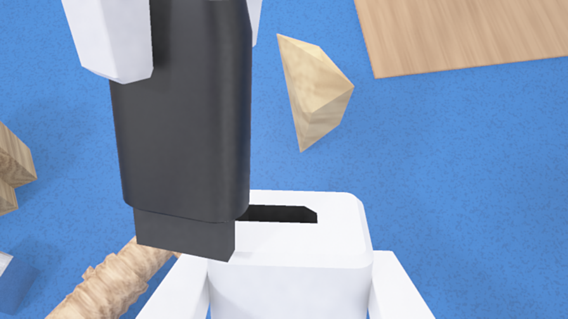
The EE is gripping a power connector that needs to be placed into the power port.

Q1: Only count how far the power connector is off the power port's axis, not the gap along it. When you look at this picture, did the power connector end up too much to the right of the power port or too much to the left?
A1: left

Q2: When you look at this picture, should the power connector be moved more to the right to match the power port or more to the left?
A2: right

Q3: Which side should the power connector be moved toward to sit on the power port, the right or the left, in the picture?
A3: right

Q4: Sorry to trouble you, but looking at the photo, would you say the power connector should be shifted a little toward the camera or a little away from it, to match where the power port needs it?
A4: away

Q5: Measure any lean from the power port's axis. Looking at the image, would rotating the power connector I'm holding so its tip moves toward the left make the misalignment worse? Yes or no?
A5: Yes

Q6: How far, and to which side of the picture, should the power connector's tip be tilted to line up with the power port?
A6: 2° to the right

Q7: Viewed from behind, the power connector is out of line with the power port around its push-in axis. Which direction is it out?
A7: Clockwise

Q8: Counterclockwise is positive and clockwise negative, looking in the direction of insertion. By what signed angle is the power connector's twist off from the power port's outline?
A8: -12°

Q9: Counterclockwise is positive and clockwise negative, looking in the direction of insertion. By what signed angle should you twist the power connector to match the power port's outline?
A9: +12°
